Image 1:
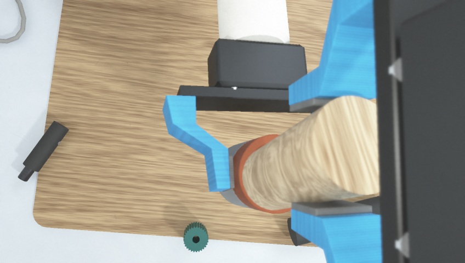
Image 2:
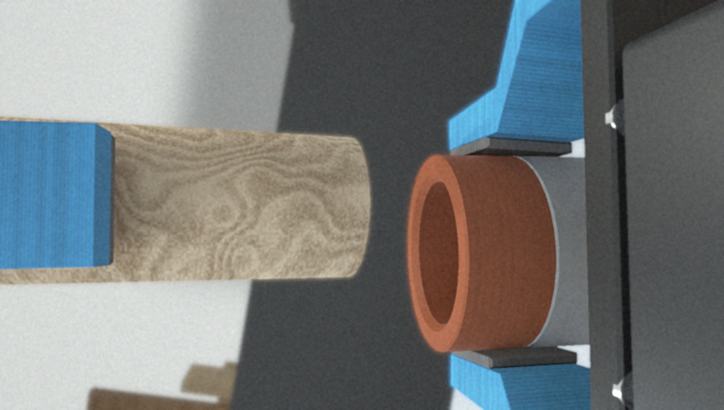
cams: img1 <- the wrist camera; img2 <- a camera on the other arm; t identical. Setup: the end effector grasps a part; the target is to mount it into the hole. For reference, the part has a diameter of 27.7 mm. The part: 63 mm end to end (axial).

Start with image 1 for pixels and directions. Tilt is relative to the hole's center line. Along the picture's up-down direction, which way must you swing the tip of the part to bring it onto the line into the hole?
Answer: Upward

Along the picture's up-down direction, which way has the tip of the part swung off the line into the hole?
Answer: Downward
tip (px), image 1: x=272, y=177
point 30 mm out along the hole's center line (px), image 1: x=306, y=172
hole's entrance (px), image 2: x=431, y=252
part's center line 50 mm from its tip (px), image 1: x=333, y=153

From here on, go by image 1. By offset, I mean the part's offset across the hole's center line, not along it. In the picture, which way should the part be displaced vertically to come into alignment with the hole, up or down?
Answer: Up
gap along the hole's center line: 17 mm
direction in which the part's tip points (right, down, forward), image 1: [-0.27, 0.27, 0.93]
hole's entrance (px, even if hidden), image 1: x=276, y=173
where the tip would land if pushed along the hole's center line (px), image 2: x=427, y=206
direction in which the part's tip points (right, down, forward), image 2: [0.95, 0.02, 0.32]
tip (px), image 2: x=347, y=207
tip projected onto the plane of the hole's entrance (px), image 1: x=259, y=177

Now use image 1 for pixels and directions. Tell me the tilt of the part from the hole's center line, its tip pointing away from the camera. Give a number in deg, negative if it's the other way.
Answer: +1

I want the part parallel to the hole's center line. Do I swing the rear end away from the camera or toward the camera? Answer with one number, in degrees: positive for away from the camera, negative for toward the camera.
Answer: +1
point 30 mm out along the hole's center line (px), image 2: x=279, y=254

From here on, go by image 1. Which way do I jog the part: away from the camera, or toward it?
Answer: away

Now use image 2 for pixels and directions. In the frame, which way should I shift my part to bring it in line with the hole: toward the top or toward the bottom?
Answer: bottom

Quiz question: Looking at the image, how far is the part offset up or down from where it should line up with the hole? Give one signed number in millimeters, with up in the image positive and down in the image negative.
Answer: +9 mm
